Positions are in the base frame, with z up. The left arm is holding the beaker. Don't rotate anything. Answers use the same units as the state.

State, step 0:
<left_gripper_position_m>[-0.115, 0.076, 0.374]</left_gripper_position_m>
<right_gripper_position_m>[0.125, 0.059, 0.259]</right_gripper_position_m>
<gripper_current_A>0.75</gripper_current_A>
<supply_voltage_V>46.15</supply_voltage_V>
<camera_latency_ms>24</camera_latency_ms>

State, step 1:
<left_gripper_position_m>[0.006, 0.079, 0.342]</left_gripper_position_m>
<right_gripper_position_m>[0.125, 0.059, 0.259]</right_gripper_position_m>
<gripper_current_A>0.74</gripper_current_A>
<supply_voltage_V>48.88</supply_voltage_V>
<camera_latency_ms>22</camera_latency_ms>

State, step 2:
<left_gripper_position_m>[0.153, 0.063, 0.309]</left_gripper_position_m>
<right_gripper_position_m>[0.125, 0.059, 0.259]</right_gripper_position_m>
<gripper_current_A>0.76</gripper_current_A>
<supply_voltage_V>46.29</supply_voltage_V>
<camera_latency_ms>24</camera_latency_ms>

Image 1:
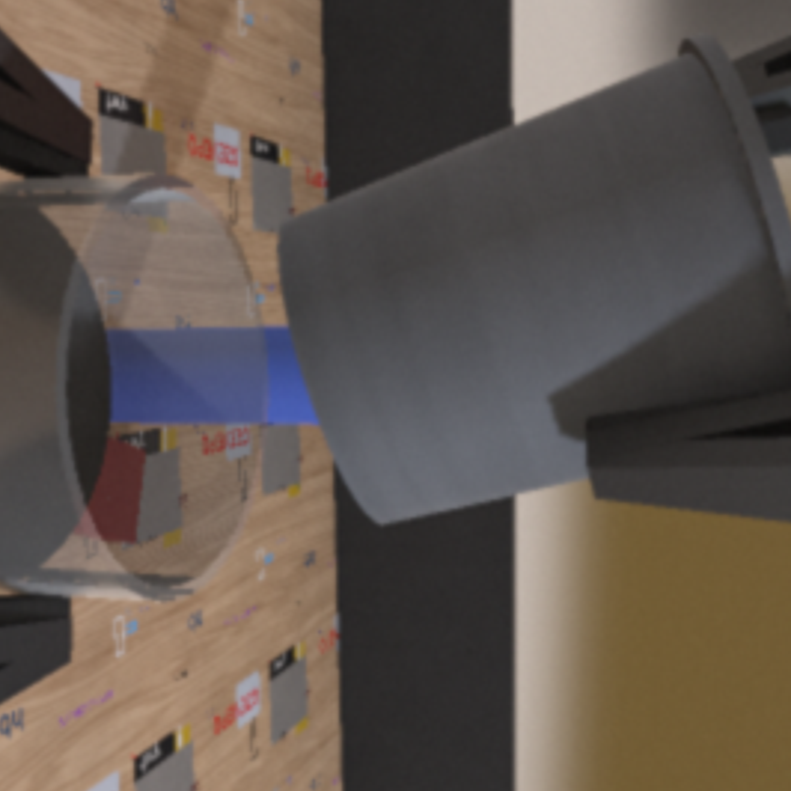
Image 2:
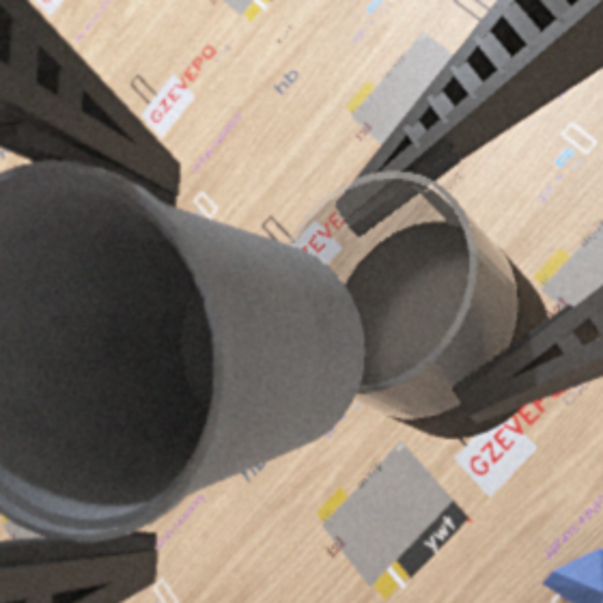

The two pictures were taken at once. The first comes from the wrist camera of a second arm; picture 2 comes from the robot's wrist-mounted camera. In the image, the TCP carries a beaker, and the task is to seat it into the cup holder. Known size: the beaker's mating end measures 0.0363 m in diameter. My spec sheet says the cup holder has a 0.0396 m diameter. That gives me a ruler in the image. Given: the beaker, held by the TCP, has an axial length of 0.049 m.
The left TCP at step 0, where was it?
[-0.115, 0.076, 0.374]

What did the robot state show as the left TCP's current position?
[0.153, 0.063, 0.309]

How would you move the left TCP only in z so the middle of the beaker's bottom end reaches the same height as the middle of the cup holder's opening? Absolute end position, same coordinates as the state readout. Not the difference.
[0.153, 0.063, 0.299]
